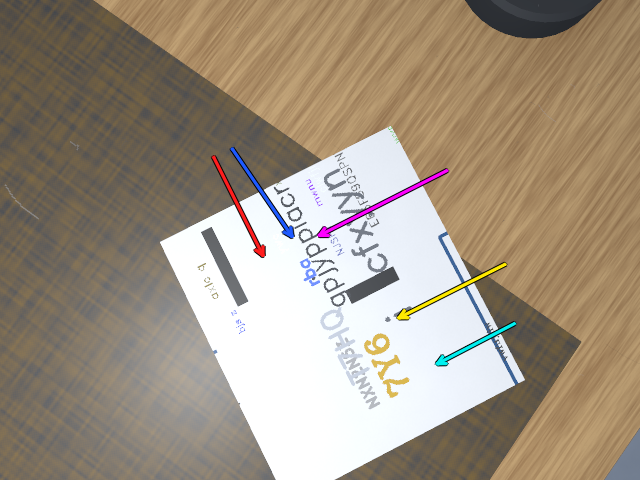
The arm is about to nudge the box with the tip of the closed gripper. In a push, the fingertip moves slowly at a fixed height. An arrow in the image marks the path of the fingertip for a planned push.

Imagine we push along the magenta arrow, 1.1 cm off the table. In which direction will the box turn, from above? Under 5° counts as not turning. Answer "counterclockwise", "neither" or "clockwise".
counterclockwise
